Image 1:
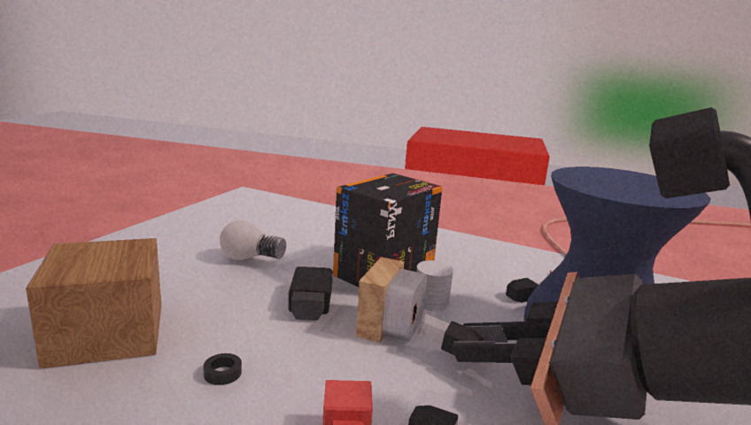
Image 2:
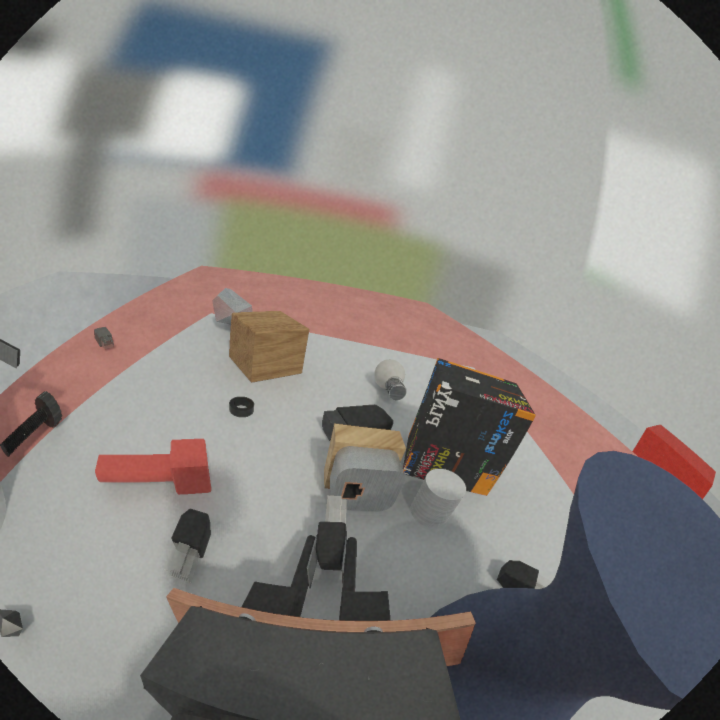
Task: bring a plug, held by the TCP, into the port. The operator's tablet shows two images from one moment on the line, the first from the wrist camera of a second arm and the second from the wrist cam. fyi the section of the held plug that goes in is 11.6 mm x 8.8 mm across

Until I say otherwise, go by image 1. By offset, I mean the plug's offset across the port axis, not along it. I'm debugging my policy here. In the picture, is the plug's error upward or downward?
Downward
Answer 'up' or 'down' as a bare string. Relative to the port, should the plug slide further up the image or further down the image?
up
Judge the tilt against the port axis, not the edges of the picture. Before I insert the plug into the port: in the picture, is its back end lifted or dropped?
Dropped
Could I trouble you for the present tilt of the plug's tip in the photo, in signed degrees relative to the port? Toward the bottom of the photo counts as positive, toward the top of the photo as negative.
-10.1°
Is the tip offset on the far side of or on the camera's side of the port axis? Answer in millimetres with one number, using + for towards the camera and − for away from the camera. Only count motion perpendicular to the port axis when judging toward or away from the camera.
6.9
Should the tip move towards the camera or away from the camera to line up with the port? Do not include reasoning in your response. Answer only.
away
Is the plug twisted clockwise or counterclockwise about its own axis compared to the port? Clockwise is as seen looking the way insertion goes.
counterclockwise
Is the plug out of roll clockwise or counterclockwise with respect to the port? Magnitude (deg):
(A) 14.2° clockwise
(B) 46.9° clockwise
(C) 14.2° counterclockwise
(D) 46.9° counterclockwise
C
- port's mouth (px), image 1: (414, 313)
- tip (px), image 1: (422, 324)
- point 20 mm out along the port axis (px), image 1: (447, 321)
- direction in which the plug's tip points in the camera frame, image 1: [-0.88, -0.33, 0.33]
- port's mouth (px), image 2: (351, 491)
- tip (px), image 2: (335, 501)
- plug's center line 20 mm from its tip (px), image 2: (332, 537)
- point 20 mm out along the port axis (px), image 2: (354, 522)
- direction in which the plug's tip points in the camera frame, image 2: [0.01, -0.52, 0.85]
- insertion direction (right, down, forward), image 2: [-0.11, -0.41, 0.91]
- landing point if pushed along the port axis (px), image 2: (334, 490)
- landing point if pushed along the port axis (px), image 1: (410, 321)
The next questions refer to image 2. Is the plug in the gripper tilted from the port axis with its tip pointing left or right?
right
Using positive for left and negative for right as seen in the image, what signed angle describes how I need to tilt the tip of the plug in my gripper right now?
7.1°
